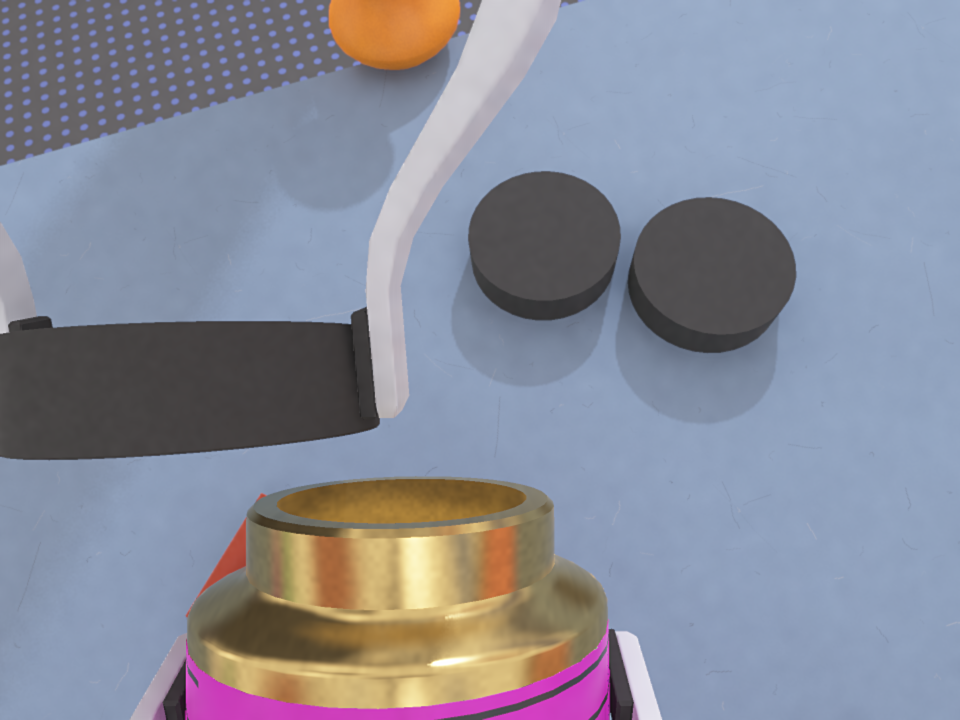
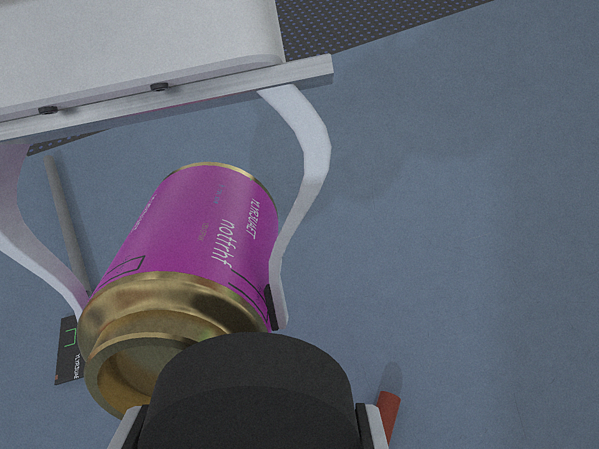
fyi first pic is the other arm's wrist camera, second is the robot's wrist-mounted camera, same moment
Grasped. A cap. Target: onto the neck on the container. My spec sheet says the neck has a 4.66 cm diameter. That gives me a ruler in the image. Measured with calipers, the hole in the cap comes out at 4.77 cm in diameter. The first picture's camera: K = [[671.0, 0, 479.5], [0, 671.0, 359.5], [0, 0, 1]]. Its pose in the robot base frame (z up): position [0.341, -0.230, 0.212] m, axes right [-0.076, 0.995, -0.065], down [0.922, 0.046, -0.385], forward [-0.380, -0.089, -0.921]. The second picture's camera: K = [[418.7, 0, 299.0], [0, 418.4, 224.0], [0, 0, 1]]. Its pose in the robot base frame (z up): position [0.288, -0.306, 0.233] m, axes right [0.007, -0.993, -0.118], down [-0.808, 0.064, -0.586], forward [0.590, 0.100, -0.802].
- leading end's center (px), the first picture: [207, 435]
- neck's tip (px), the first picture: [404, 497]
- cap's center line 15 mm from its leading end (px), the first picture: [202, 337]
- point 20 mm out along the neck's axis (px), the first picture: [403, 369]
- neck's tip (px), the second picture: [163, 389]
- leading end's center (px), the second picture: [254, 401]
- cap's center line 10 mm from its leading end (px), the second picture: [252, 436]
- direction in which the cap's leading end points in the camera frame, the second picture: [-0.04, -0.52, 0.85]
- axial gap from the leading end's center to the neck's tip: 10 mm
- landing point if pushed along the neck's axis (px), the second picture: [257, 370]
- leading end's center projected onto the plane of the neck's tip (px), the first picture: [206, 501]
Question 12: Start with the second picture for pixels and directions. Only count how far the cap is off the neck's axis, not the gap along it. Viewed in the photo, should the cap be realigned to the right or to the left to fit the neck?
Left
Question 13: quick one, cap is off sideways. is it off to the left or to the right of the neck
to the right
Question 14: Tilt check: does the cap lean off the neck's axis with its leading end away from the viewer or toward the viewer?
away
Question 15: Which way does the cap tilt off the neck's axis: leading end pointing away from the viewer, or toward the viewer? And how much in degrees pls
away, 2°
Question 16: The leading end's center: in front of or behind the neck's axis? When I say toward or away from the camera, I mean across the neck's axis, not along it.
in front
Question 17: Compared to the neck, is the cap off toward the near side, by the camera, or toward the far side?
Toward the near side, 15 mm.
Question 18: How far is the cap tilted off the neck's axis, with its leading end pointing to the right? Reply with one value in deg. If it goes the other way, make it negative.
-2
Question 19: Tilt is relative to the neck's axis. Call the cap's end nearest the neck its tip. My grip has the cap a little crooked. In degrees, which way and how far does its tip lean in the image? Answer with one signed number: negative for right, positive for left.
2°
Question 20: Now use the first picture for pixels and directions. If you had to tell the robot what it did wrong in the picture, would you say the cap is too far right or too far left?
I'd say it's too far left.
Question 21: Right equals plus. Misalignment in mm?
-29 mm
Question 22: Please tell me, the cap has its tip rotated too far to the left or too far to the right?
Too far to the right.
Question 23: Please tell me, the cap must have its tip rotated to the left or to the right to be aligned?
To the left.
